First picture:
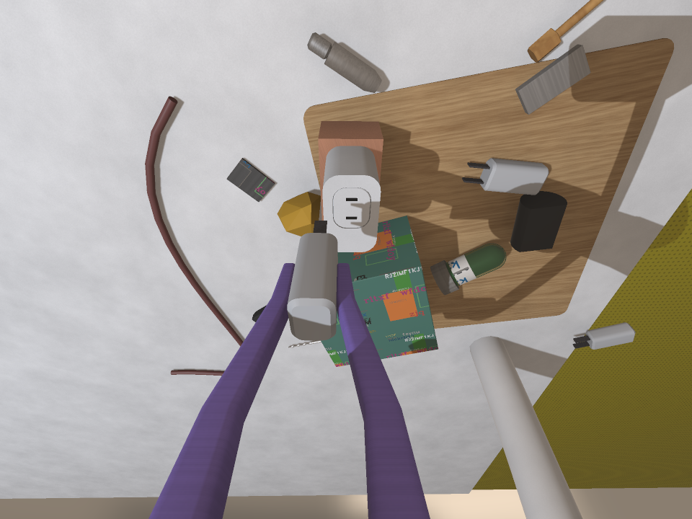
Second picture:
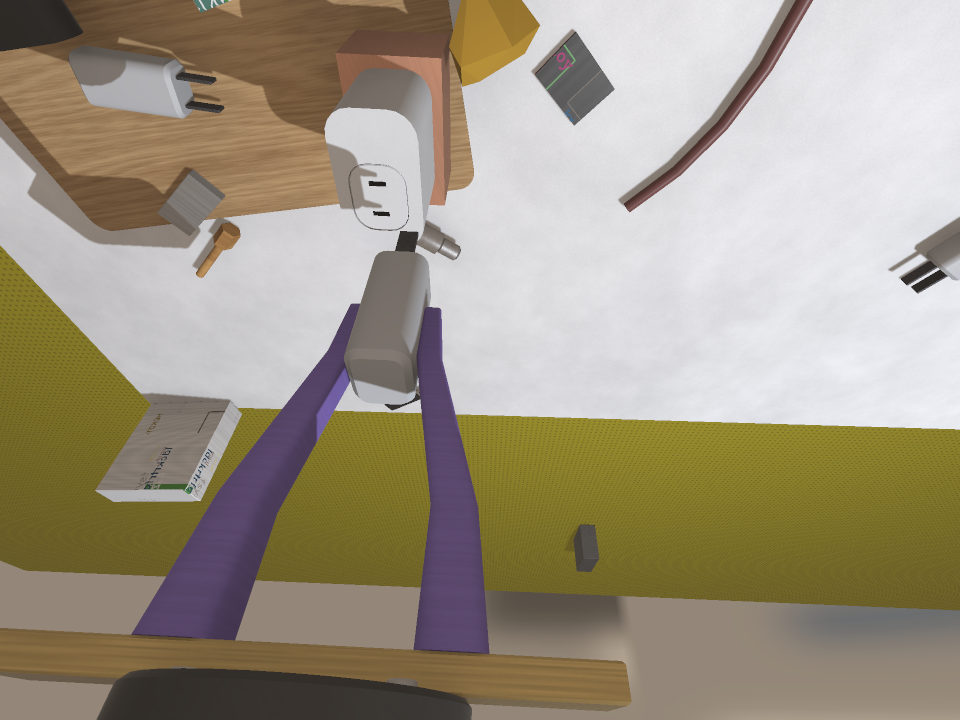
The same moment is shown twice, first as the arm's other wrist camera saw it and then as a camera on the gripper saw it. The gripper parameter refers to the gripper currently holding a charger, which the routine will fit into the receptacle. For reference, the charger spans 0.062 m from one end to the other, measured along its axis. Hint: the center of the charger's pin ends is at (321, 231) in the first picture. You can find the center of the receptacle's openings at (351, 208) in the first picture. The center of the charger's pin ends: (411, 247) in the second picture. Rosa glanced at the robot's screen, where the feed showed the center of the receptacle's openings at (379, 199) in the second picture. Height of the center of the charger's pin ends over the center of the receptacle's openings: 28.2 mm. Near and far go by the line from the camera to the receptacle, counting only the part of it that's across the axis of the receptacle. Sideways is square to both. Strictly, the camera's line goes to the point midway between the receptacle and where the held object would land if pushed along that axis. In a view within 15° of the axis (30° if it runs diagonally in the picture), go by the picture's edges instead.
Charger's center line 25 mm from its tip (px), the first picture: (318, 261)
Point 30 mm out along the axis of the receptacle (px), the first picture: (352, 238)
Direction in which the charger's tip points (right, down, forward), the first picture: [0.00, -0.63, 0.78]
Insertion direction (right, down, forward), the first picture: [0.00, -0.64, 0.77]
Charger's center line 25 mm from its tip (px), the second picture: (400, 293)
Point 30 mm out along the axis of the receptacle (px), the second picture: (363, 241)
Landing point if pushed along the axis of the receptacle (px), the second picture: (420, 207)
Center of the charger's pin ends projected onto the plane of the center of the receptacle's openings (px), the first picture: (324, 204)
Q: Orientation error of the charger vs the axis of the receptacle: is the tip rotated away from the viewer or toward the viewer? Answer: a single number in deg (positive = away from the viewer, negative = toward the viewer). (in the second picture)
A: -1
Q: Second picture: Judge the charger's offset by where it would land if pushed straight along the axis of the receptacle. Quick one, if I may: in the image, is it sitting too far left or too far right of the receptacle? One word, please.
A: right
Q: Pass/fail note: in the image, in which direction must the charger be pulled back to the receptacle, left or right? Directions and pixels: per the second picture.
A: Left
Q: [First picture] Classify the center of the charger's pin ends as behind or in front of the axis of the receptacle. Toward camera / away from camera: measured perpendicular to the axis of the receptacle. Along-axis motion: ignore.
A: In front
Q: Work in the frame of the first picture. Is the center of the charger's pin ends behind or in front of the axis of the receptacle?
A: In front
